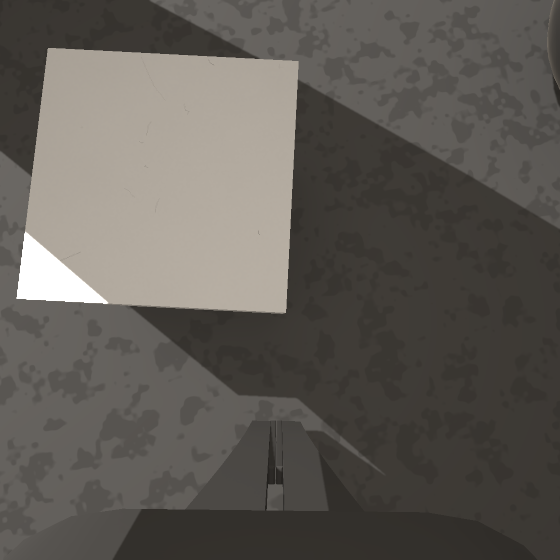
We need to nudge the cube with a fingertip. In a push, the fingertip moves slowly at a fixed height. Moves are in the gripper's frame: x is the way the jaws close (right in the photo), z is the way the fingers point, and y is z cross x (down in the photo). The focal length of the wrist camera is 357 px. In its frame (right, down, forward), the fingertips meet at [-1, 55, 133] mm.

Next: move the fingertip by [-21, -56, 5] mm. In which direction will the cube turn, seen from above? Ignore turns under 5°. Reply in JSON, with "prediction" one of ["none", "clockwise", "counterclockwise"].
{"prediction": "none"}

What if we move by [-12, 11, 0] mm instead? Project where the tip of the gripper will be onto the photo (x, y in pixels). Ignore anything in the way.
[243, 455]

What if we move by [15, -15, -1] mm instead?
[318, 387]
